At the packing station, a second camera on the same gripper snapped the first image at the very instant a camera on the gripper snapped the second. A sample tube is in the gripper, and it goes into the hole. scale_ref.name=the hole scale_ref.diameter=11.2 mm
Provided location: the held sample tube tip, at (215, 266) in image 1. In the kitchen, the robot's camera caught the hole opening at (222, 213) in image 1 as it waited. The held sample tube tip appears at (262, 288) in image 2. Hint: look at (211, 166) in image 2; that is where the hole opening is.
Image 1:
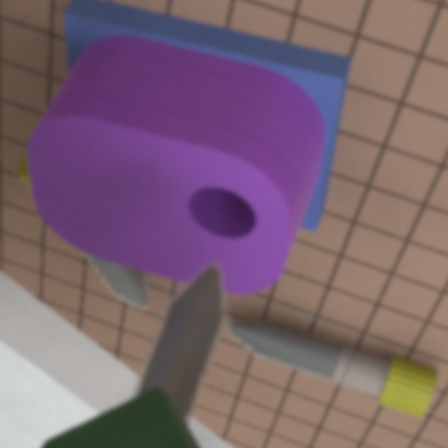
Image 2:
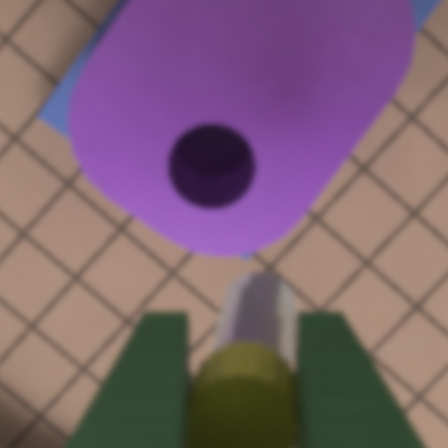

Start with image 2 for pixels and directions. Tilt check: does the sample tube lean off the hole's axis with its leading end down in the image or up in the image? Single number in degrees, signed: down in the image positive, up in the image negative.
1

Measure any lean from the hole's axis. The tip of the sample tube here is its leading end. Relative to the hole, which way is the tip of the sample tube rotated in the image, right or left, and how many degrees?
Right, 4 degrees

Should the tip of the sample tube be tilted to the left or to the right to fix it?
The tip should be tilted to the left.

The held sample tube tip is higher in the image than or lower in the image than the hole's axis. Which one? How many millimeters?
Lower, 10.0 mm
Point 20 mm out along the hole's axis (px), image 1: (179, 309)
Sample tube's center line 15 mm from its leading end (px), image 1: (181, 354)
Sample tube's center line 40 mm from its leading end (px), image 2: (242, 416)
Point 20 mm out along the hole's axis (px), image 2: (209, 206)
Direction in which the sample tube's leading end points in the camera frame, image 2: [0.06, -0.22, 0.97]
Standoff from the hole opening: 19.0 mm
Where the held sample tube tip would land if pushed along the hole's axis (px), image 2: (259, 243)
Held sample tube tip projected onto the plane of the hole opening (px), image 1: (255, 172)
